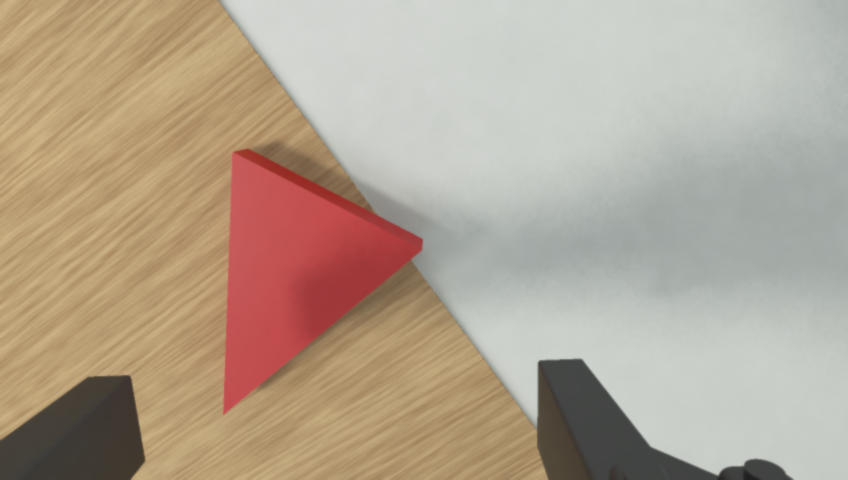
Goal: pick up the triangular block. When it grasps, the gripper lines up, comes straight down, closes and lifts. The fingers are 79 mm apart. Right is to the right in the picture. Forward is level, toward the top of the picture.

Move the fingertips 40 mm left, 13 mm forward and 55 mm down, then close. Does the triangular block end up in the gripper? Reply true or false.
false
